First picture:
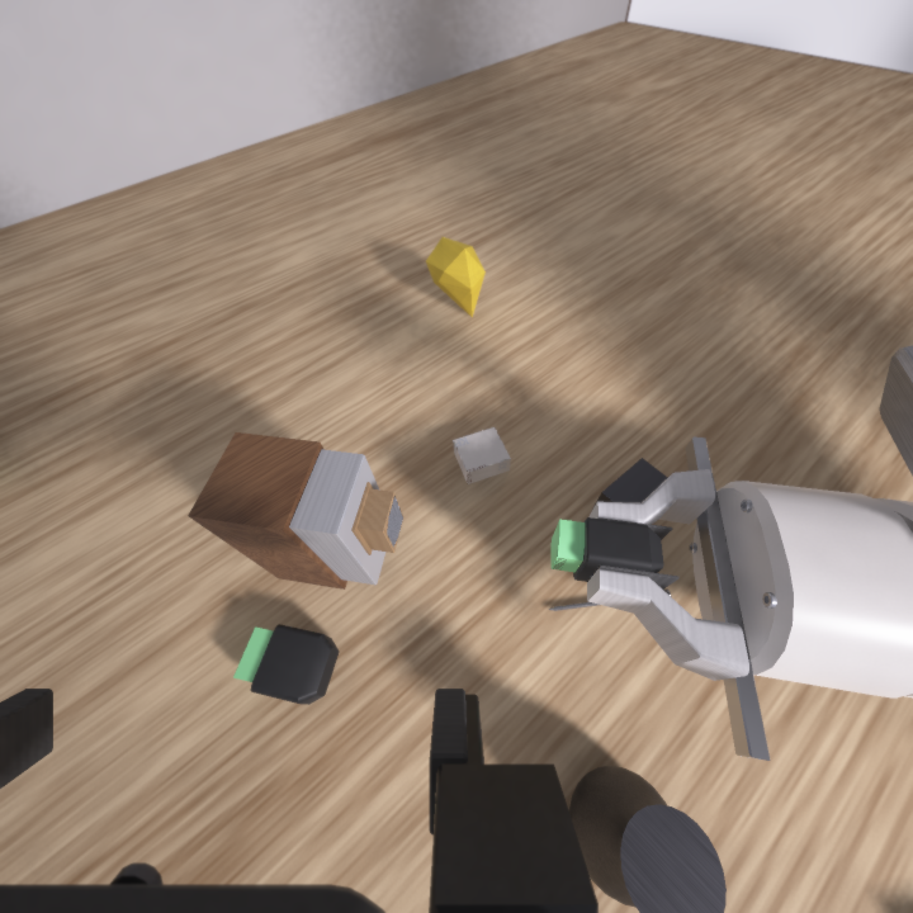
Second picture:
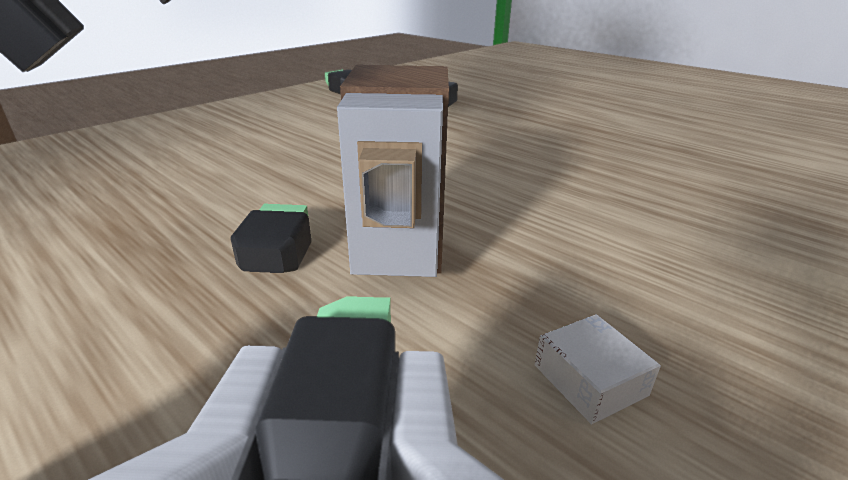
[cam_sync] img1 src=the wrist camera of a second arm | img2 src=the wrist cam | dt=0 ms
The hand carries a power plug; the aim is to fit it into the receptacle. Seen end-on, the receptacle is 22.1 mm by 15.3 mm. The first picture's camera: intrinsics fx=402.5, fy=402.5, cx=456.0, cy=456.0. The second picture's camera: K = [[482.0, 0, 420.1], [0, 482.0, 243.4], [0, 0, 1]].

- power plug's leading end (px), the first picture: (554, 546)
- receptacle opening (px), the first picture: (394, 523)
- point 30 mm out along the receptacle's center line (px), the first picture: (462, 533)
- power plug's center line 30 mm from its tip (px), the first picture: (630, 556)
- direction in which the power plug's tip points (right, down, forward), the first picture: [-0.99, -0.11, 0.13]
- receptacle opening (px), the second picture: (387, 195)
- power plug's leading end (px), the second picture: (357, 335)
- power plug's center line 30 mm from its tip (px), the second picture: (329, 464)
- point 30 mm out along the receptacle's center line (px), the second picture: (377, 242)
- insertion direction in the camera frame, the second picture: [0.04, -0.52, 0.85]
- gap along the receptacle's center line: 68 mm
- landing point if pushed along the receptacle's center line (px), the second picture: (387, 195)
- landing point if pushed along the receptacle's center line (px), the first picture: (394, 523)

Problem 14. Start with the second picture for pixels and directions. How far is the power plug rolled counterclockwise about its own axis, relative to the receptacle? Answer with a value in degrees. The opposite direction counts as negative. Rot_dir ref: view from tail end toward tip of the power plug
0

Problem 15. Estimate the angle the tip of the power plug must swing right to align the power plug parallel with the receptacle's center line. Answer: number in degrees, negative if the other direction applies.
0

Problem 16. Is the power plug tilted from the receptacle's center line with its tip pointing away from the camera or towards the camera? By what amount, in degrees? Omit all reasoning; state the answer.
0°

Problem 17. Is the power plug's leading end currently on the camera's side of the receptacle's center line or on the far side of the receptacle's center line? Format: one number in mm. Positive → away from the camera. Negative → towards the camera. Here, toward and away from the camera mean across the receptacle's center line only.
0
